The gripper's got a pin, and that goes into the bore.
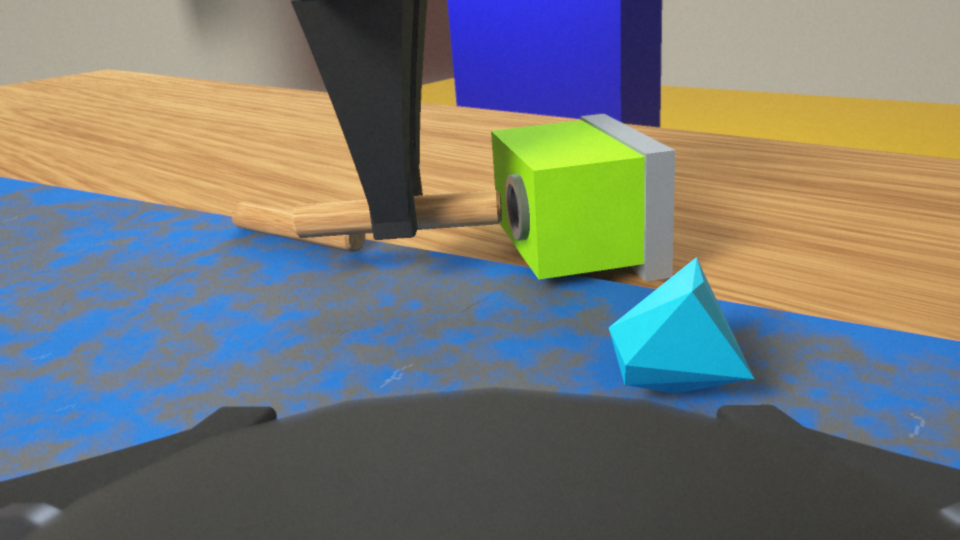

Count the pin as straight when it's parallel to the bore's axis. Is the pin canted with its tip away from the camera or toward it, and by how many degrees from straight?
Tip toward the camera, 14°
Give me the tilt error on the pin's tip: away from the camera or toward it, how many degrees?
Toward the camera, 14°
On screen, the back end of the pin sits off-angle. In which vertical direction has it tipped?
Up
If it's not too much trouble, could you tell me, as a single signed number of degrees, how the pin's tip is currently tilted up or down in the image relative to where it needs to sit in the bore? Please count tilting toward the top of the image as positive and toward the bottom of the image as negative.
-3°
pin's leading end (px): (501, 206)
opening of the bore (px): (512, 208)
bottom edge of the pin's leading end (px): (501, 220)
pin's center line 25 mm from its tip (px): (426, 212)
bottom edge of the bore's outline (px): (515, 229)
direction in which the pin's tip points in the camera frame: [0.99, -0.07, -0.08]
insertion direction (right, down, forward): [0.98, -0.14, 0.15]
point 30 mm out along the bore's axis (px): (423, 219)
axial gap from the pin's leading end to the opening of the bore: 3.6 mm
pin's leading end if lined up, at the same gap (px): (502, 209)
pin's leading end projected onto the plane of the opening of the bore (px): (511, 205)
